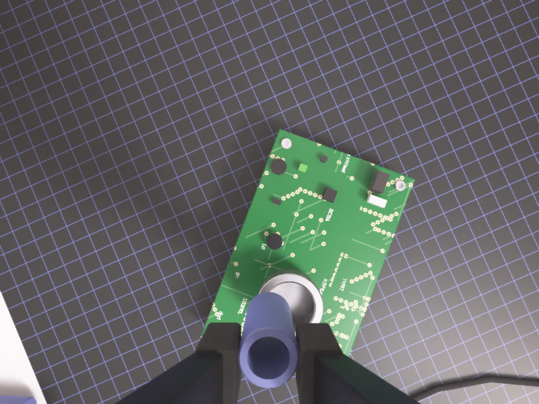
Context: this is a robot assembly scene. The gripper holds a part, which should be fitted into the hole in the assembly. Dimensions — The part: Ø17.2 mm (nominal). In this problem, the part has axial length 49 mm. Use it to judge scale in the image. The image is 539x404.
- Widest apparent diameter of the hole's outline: 50 px
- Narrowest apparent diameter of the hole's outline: 49 px
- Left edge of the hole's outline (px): (264, 307)
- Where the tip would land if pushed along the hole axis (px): (269, 307)
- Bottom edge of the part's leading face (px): (268, 335)
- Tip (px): (268, 313)
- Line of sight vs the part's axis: 14.1°
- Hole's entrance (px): (289, 307)
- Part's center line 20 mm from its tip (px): (268, 328)
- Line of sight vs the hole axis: 11.7°
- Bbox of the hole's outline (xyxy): [264, 282, 314, 332]
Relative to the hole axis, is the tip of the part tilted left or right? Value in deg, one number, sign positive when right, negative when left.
-1.5
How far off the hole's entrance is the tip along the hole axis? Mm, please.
Can't tell exactly from nearly end-on: probably 7 to 27 mm. A side view would settle it.
